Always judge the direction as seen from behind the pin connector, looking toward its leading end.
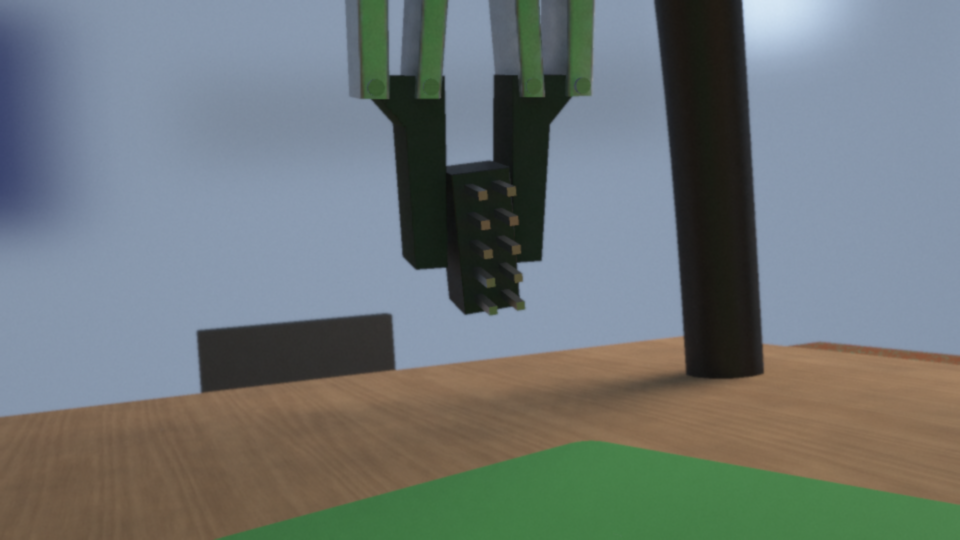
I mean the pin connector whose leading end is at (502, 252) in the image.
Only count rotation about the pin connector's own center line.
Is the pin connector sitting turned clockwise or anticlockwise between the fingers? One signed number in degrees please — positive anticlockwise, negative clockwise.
-5
